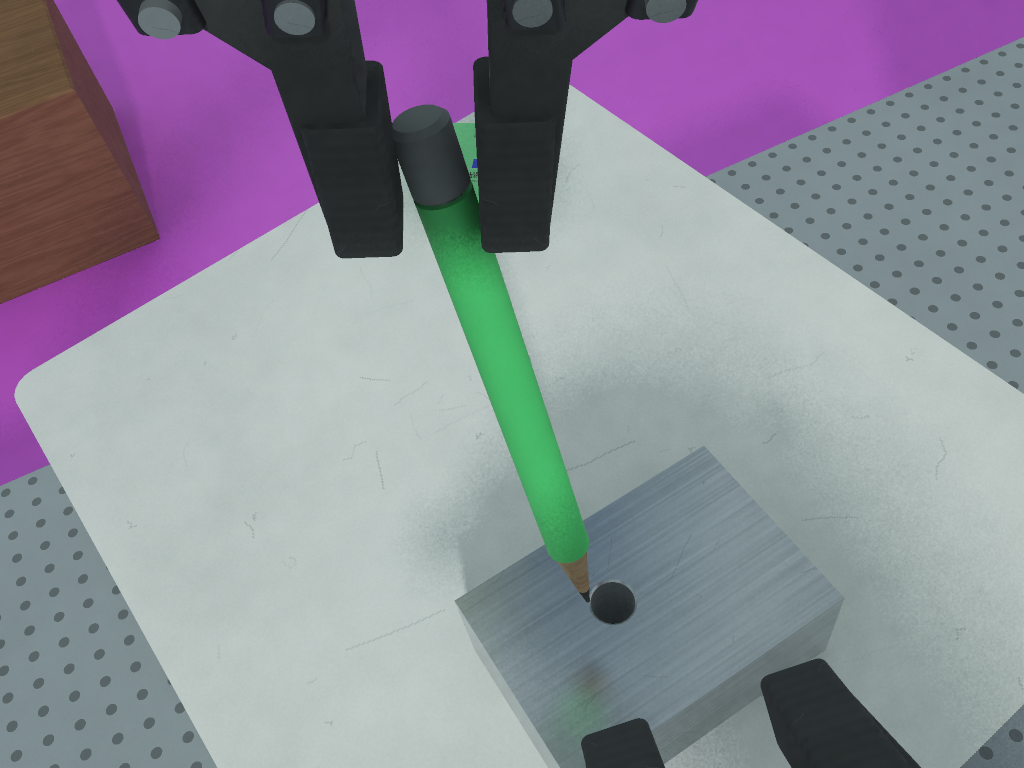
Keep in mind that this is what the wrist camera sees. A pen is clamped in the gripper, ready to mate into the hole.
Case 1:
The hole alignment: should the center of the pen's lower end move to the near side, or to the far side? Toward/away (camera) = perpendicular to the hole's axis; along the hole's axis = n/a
far side

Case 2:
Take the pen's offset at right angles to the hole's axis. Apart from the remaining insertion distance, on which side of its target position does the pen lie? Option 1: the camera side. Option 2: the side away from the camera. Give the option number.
1

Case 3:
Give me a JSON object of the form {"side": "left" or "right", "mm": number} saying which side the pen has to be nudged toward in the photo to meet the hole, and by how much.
{"side": "right", "mm": 6}

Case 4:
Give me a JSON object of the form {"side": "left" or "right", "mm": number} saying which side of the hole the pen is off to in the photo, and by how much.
{"side": "left", "mm": 6}

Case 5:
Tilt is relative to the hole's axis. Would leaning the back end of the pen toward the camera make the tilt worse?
No

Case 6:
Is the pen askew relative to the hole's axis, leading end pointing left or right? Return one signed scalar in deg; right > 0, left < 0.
7

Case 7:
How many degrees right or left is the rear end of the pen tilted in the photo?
7° left.

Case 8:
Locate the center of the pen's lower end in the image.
(587, 600)

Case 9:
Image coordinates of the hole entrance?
(612, 601)

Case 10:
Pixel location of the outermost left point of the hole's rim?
(590, 604)

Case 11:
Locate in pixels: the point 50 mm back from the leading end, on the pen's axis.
(540, 466)

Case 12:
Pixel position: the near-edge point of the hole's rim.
(615, 622)

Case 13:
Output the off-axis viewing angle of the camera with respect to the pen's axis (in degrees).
34°

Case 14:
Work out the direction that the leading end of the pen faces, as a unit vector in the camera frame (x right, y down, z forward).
[0.25, 0.69, 0.68]

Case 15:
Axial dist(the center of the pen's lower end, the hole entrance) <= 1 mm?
no

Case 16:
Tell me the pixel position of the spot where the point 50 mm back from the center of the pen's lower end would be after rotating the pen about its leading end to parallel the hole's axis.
(572, 495)

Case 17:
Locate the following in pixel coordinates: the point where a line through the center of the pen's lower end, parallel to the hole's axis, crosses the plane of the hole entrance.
(593, 636)
